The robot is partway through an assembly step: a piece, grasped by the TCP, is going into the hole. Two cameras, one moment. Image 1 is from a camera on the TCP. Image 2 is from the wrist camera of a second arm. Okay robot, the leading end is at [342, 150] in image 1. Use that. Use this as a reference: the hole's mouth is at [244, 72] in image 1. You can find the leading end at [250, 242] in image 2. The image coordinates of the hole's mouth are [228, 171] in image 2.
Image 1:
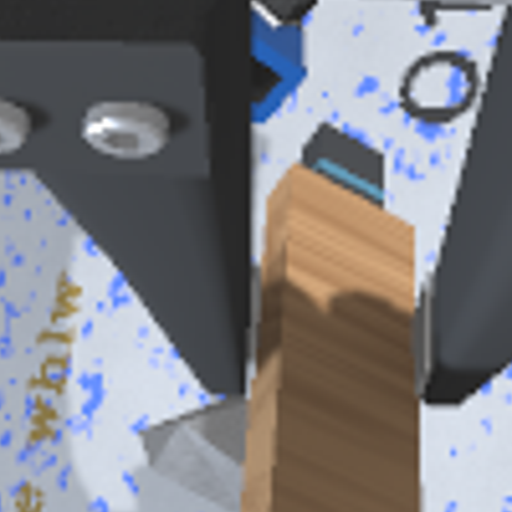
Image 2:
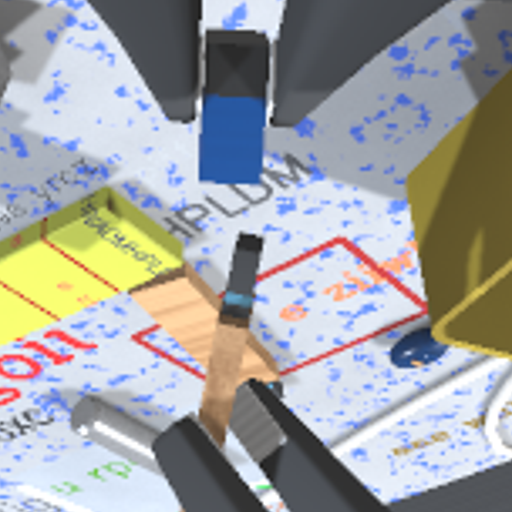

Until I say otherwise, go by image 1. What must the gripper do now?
Tilt the piece's tail end 4° right and 6° toward the camera, pivoting on its leading end. Twist it 8° clockwise, as seen from its tail end. Shift the piece 13.0 mm left and 4.0 mm toward the camera. Then guide it straight in.
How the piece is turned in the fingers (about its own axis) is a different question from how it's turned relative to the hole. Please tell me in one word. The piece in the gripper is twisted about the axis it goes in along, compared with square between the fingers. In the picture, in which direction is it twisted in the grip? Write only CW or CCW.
CW
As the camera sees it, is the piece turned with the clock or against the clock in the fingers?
with
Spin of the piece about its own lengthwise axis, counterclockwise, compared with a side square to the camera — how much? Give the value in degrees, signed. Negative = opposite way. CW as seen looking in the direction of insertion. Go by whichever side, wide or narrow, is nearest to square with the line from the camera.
-31
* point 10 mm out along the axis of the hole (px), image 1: [243, 102]
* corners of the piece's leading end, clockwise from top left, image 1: [323, 121], [381, 152], [361, 178], [303, 147]
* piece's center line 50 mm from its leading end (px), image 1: [335, 401]
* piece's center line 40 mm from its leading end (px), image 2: [214, 417]
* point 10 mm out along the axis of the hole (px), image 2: [225, 224]
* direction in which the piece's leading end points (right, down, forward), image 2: [0.19, -0.93, -0.32]
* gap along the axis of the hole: 17.9 mm
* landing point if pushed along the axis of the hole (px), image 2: [256, 153]
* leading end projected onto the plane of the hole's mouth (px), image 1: [336, 93]
